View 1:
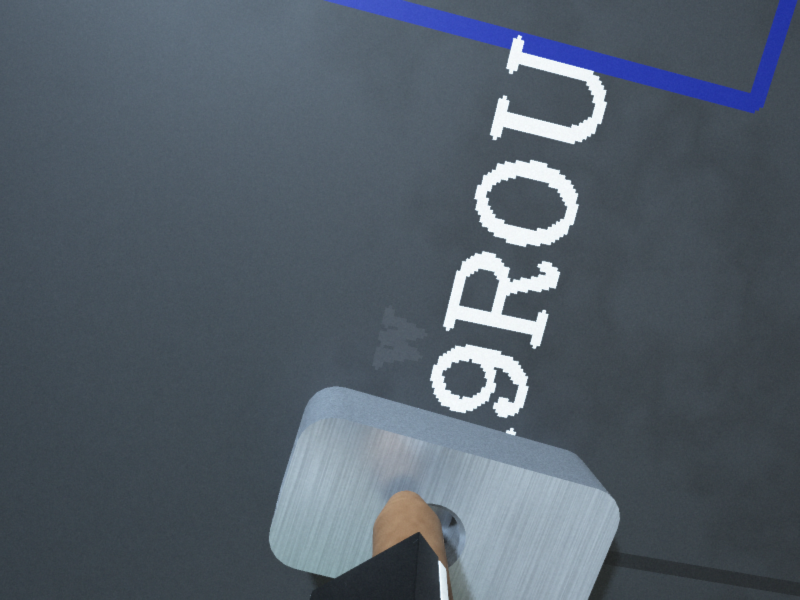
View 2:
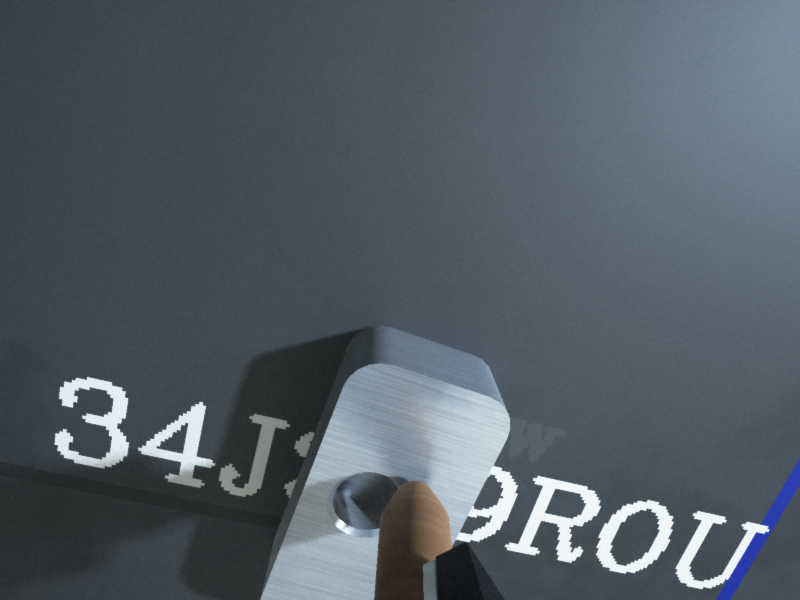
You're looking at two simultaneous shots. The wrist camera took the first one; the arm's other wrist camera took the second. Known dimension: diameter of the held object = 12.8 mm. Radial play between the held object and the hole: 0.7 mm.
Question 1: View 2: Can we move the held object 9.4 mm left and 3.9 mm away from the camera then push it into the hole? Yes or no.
No. Tilt the held object's tail end 2.9° right and 2.5° away from the camera, pivoting on its tip. Then make that move, and slide it straight in.

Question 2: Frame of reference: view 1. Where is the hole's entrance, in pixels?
(426, 539)

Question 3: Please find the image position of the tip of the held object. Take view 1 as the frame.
(405, 507)

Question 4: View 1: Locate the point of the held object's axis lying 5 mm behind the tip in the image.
(406, 523)

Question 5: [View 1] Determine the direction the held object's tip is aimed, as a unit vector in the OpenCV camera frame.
[-0.03, -0.24, 0.97]

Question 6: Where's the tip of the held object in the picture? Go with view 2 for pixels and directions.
(414, 497)

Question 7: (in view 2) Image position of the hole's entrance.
(367, 505)

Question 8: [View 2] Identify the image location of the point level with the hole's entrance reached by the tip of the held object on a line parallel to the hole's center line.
(413, 487)

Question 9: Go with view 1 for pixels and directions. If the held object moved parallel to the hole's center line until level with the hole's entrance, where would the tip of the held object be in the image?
(404, 499)
